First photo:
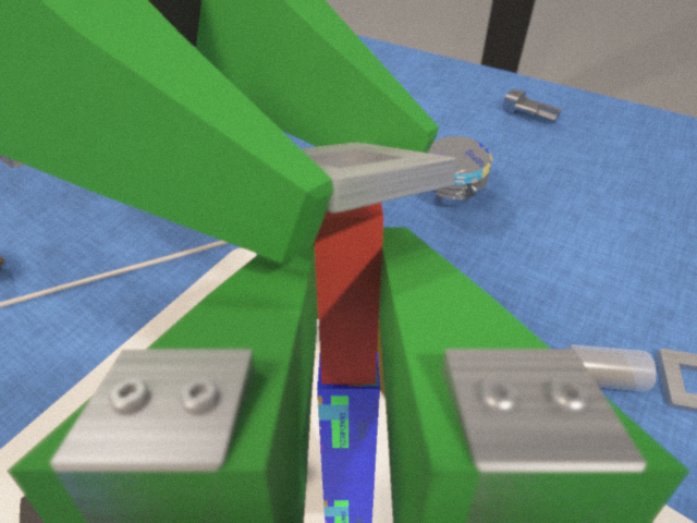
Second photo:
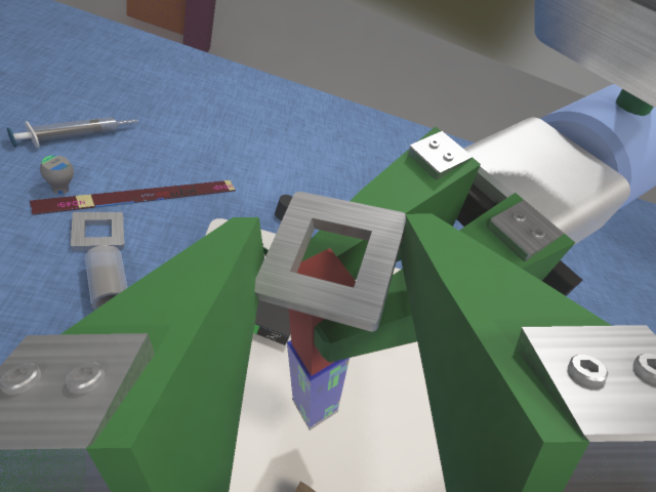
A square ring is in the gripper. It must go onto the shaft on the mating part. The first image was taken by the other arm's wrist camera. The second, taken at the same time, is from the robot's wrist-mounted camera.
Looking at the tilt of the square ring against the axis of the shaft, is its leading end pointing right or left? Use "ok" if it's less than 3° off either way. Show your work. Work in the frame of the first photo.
Leading end at [347, 183]
10 mm back along its center line: [347, 139]
If it were straight, that would be at [347, 141]
The difference has a component of 0.3 px left
At about 4.44 px/mm, that's 0.3 / 4.44 = 0.1 mm
Its tail end leans asin(0.1 / 10) = 1° that way, so its leading end points right
Answer: ok
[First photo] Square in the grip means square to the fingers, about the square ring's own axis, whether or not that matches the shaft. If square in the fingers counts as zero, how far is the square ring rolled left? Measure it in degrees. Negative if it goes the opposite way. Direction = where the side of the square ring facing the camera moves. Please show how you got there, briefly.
Across its leading end, its midline runs from [281, 195] to [401, 173]
Square in the fingers, that would run from [300, 200] to [383, 170]
So it's rolled about 19° left
Answer: +19
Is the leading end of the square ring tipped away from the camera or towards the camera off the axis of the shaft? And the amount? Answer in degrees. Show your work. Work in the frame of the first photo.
Leading end at [347, 183]
10 mm back along its center line: [347, 139]
If it were straight, that would be at [347, 141]
The difference has a component of 2.4 px away from the camera
At about 1.38 px/mm, that's 2.4 / 1.38 = 1.7 mm
Its tail end leans asin(1.7 / 10) = 10° that way, so its leading end points towards the camera
Answer: 10° towards
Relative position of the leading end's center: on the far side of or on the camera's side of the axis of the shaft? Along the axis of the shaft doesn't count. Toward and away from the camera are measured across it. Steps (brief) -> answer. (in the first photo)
The first photo: leading end at [347, 183], shaft at [348, 202]
The second photo: leading end at [333, 260], shaft at [321, 277]
Let g be the gap along the axis, d the offset away from the first photo's camera, and s the offset to the right in the first photo
s ≈ -0.3 mm
In the first photo it looks 4.5 mm out along the axis: 0.9 g + 0.43 d = 4.5
In the second photo it looks 3.3 mm across the axis (right is positive): -0.82 d - 0.57 s = 3.3
Solving: g = 6.8 mm, d = -3.8 mm
Answer: camera's side
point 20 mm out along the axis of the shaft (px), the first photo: [348, 122]
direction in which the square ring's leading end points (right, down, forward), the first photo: [0.01, 0.92, 0.39]
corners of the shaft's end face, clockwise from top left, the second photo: [285, 270], [330, 247], [359, 285], [312, 311]
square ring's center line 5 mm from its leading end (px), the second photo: [332, 252]
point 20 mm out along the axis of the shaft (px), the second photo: [323, 238]
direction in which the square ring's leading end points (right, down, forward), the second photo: [0.11, 0.50, 0.86]
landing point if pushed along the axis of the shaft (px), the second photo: [332, 273]
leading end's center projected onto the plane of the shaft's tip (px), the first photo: [347, 209]
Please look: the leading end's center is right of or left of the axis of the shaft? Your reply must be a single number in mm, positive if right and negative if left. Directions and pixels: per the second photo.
+3.2
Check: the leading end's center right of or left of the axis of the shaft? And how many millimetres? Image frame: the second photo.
3.2 mm right
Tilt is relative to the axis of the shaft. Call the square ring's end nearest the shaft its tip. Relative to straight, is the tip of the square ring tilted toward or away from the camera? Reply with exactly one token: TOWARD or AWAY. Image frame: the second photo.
AWAY
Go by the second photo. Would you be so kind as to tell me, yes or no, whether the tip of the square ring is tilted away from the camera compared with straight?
Yes
